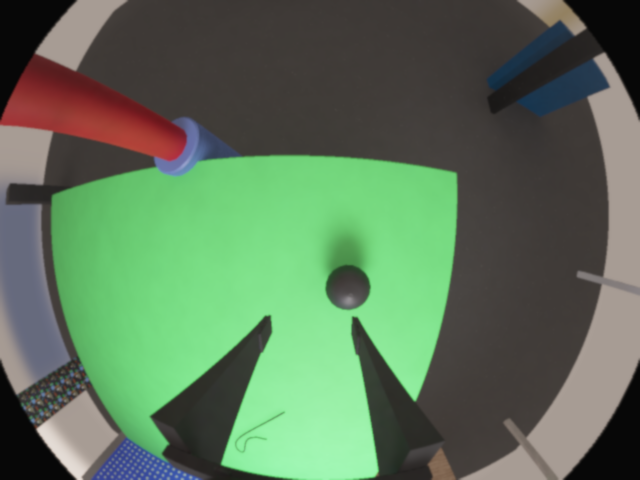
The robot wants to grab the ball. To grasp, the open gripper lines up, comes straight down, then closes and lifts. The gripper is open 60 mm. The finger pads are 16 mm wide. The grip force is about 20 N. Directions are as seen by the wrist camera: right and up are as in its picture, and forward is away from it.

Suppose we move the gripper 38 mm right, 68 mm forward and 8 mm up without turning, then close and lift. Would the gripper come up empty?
Yes.
